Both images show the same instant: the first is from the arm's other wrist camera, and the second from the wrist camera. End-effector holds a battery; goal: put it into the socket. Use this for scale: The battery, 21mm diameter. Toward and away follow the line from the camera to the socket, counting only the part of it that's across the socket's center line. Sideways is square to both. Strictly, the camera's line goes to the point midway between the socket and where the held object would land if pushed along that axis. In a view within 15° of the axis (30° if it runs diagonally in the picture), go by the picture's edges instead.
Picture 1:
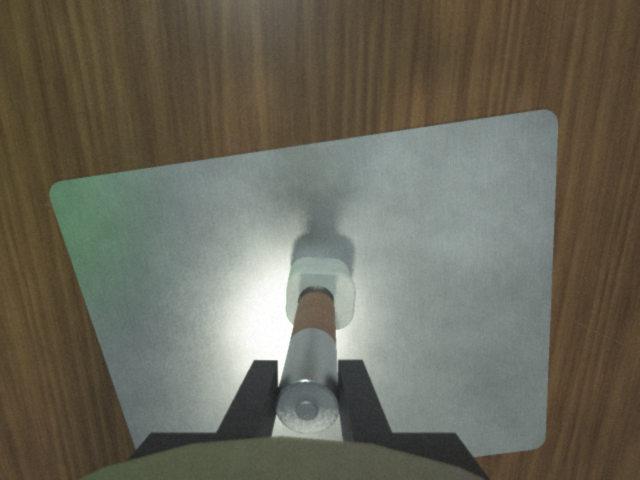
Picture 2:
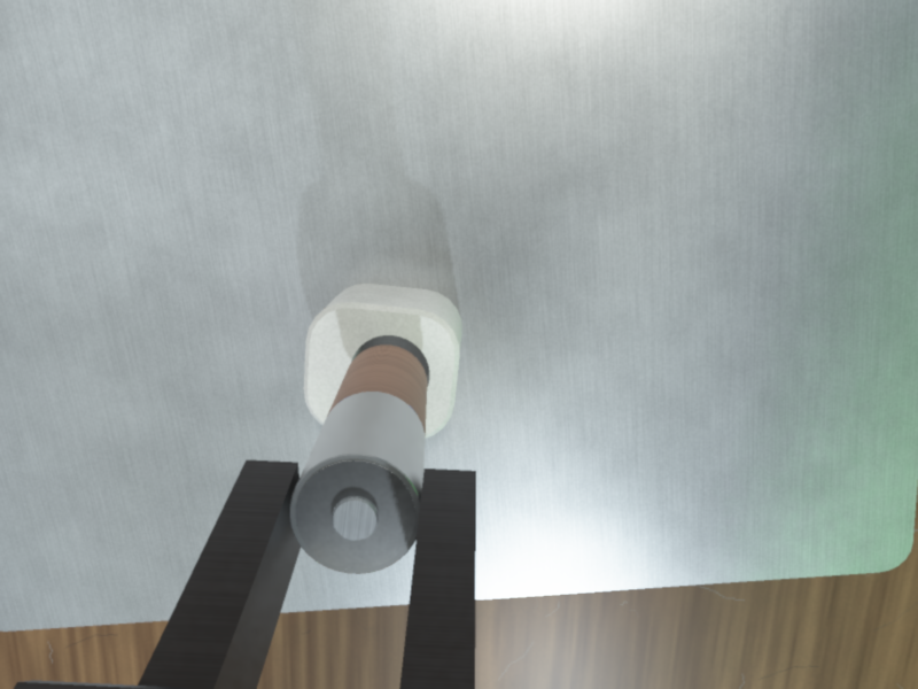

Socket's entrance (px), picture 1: (316, 302)
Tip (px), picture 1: (316, 308)
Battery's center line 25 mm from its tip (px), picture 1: (313, 333)
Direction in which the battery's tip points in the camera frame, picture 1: [0.05, -0.24, 0.97]
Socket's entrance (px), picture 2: (389, 374)
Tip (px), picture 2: (386, 384)
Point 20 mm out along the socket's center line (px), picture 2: (379, 399)
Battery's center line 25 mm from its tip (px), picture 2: (378, 418)
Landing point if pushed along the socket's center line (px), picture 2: (390, 374)
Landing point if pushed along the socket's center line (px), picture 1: (315, 302)
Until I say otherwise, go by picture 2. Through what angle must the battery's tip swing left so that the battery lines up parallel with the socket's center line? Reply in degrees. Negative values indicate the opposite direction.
-2.9
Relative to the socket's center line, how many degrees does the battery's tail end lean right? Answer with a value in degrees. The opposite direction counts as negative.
2.9
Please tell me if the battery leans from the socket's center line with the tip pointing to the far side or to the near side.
Far side
